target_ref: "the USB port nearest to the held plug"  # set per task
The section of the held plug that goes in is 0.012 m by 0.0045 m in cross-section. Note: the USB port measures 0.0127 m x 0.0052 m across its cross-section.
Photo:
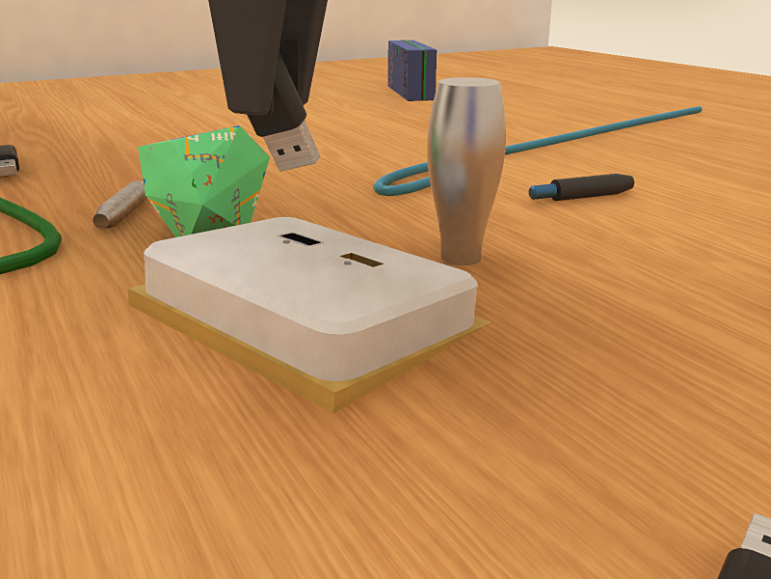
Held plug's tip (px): (300, 164)
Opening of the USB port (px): (300, 239)
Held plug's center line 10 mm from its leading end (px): (285, 132)
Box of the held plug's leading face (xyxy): [279, 156, 321, 172]
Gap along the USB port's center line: 21.4 mm
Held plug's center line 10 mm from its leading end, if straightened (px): (300, 128)
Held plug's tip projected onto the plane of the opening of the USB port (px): (298, 236)
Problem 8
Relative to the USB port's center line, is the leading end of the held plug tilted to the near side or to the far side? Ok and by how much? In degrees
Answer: 12° to the far side
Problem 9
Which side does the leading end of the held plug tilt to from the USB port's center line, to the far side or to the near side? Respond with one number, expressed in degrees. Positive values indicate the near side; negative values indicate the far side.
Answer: -12
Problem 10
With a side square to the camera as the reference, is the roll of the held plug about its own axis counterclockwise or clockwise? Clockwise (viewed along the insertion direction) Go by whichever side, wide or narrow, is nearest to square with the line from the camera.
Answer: Clockwise
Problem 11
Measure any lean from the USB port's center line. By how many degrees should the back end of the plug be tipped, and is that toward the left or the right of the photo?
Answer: 24°, toward the right.
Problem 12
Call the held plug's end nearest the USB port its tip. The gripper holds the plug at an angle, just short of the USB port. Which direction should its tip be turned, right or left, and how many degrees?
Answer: Left, 24 degrees
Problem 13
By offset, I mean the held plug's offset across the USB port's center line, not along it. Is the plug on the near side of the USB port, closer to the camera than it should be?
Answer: No
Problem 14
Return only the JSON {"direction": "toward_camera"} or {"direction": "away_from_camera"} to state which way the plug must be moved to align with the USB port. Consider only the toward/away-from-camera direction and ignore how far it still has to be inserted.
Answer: {"direction": "toward_camera"}
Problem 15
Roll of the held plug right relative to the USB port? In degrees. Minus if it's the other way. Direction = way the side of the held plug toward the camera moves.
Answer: +24
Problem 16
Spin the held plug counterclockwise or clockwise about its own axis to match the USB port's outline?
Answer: Clockwise
